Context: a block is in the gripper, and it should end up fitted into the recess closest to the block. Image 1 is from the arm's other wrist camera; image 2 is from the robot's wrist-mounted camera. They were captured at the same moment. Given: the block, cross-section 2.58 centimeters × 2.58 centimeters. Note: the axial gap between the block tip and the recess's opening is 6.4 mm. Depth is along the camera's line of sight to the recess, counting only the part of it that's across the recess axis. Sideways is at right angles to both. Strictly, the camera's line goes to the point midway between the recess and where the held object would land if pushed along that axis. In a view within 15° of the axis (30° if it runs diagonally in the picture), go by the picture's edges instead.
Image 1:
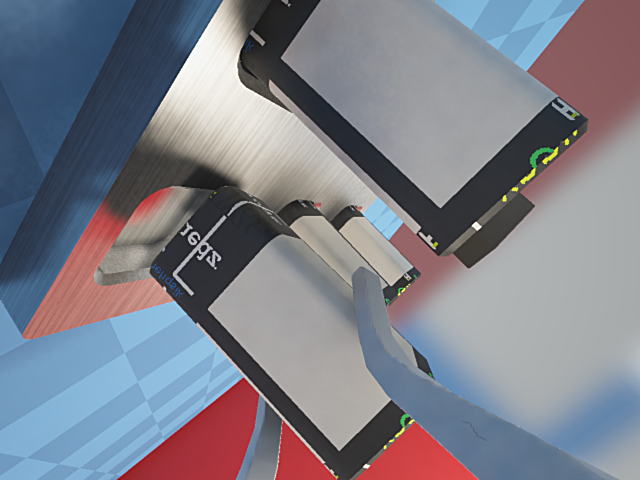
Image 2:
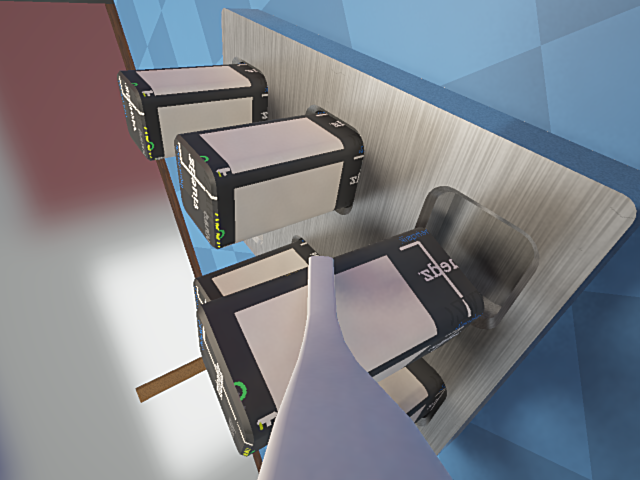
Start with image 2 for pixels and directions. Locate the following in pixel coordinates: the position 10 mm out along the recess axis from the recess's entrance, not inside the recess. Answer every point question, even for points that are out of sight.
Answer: (436, 272)
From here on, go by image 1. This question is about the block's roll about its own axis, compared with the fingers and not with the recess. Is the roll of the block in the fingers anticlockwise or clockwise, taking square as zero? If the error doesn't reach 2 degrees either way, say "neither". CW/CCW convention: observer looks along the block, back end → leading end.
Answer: Clockwise
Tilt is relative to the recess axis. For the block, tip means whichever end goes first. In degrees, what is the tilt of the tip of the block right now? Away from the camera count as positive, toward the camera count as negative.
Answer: -3.2°
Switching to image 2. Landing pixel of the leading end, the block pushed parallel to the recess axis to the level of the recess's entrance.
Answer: (446, 278)
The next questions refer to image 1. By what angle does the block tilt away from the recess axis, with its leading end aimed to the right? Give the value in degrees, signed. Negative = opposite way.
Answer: -4.6
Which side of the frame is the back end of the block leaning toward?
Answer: Right
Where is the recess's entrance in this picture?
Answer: (173, 237)
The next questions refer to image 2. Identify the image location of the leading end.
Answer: (430, 287)
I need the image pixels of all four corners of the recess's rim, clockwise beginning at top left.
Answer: (437, 186), (538, 249), (484, 329), (407, 265)
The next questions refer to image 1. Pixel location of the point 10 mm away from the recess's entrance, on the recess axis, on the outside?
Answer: (196, 267)
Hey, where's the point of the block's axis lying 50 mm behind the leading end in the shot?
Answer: (366, 392)
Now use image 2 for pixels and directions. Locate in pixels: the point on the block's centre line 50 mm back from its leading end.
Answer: (251, 370)
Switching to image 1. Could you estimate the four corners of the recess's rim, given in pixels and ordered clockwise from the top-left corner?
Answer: (155, 192), (238, 198), (184, 268), (95, 282)
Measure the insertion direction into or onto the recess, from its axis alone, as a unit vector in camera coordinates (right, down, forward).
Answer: [-0.65, -0.72, 0.24]
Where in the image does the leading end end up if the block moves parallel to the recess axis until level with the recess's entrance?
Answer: (194, 212)
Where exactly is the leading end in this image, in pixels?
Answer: (209, 232)
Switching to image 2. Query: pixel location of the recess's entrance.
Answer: (461, 258)
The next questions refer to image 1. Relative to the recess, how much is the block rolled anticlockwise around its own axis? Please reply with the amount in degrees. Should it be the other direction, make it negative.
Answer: -13.7
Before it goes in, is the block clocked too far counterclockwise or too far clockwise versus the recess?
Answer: clockwise
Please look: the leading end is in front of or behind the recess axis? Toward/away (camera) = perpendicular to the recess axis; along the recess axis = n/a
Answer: In front
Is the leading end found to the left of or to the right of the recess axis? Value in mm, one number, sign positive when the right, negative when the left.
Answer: 7.4
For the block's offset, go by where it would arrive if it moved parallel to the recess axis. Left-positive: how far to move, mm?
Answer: 7.4 mm
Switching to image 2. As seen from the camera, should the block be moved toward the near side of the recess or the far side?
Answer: near
